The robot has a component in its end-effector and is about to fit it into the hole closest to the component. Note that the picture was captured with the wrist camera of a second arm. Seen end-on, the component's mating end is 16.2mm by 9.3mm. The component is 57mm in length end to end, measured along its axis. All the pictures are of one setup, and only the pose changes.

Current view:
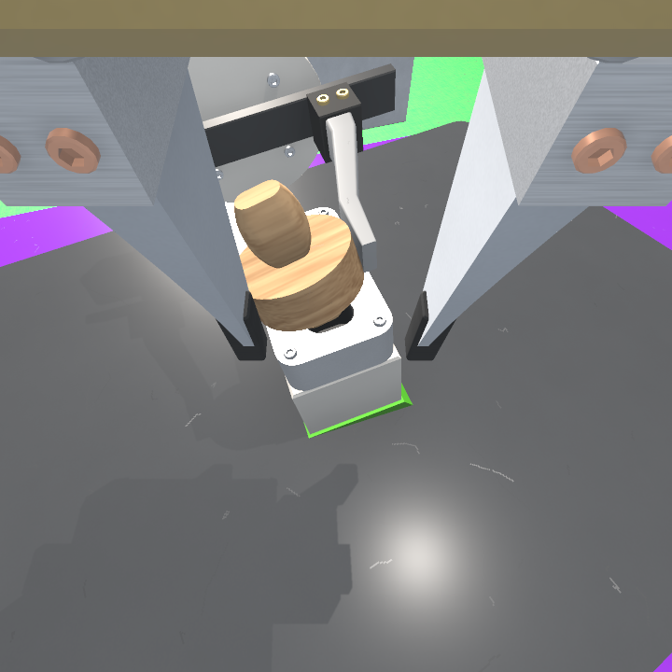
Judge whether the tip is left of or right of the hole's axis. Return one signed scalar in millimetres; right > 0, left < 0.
-2

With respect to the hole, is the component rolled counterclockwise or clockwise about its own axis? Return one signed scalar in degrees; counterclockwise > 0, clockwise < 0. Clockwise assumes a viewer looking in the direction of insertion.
0.0

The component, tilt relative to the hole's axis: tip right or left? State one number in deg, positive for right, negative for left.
8.8

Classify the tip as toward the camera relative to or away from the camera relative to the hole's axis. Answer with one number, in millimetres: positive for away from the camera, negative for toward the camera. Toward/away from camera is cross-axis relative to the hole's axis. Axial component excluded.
-1

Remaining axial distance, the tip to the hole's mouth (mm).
4 mm

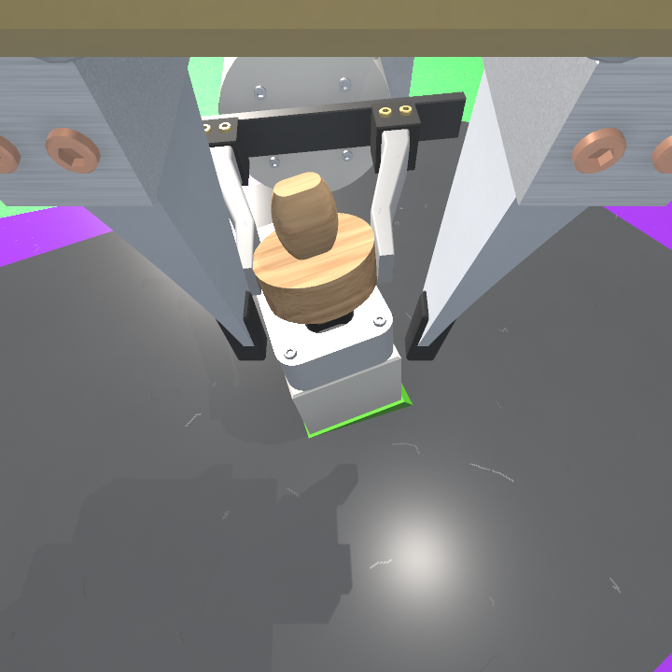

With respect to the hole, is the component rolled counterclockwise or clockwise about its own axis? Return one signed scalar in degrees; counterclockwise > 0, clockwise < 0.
0.0

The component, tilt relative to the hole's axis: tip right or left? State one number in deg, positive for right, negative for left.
0.2

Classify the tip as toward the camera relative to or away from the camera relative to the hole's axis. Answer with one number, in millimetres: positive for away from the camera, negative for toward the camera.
1

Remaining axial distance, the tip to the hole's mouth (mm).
2 mm

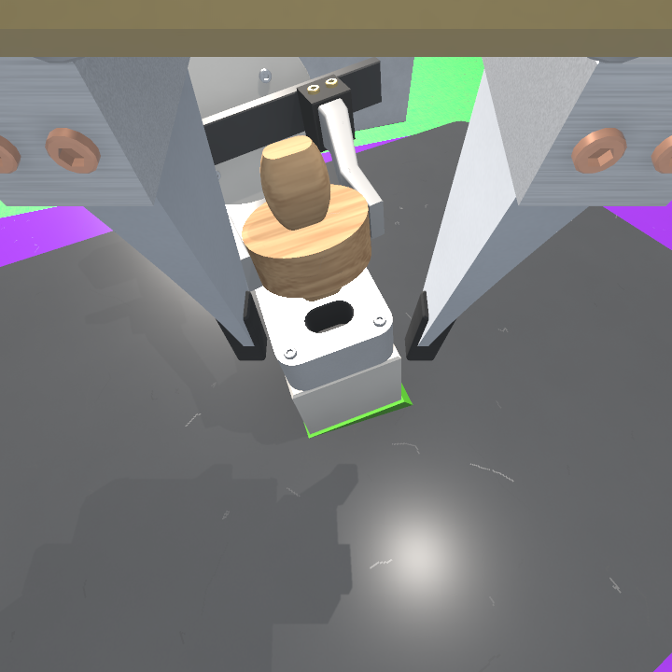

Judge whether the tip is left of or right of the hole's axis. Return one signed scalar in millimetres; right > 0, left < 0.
0

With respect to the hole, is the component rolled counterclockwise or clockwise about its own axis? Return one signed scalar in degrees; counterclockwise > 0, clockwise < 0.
-0.7

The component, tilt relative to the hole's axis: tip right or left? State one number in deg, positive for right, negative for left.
0.0

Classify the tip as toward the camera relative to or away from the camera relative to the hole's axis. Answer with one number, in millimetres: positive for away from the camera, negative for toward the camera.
6

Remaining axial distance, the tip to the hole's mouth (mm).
10 mm

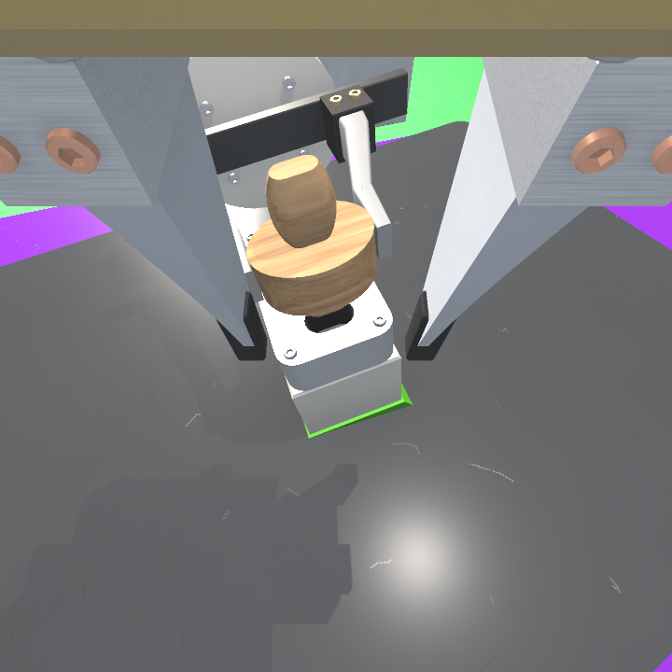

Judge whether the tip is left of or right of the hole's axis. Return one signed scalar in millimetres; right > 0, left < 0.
0

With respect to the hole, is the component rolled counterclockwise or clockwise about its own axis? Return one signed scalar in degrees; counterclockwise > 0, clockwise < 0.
0.0

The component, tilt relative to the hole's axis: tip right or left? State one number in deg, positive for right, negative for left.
0.0

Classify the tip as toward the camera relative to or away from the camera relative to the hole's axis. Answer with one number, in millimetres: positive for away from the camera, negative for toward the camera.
0

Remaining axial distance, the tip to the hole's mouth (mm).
7 mm

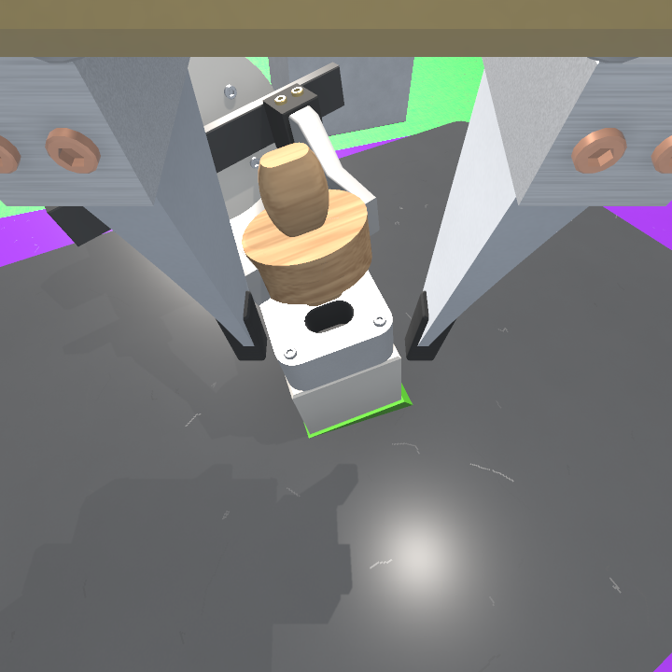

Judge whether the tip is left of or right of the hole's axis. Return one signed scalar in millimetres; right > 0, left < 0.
0

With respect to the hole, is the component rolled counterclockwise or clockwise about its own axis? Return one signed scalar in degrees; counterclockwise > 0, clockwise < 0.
1.2

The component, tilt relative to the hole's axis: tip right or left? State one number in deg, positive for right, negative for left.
1.4

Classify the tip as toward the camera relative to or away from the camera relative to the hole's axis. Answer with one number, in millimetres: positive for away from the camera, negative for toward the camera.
4

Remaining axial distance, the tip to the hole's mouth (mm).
9 mm

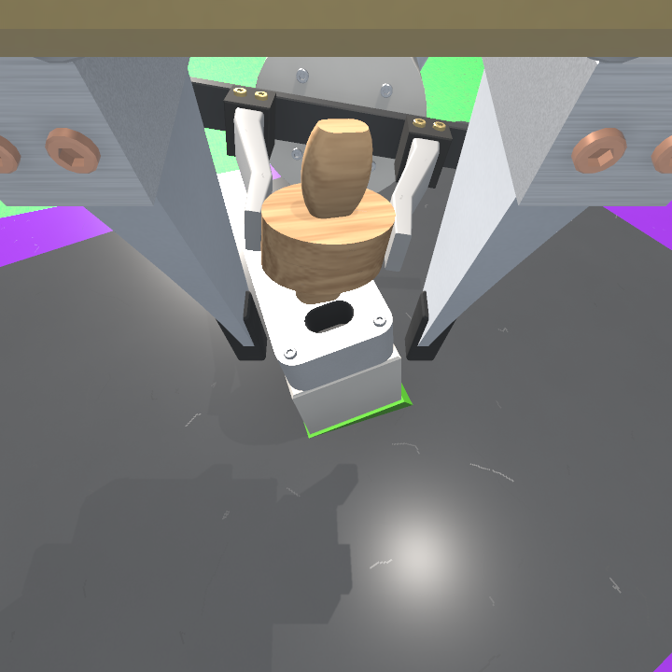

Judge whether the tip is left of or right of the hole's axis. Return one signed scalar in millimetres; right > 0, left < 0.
-2

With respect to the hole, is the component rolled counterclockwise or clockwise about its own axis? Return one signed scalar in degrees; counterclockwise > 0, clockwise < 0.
3.0

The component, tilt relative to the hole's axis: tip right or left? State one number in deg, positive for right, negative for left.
-16.5

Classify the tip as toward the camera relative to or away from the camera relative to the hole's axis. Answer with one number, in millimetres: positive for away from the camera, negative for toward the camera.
-2

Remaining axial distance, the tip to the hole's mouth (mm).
17 mm
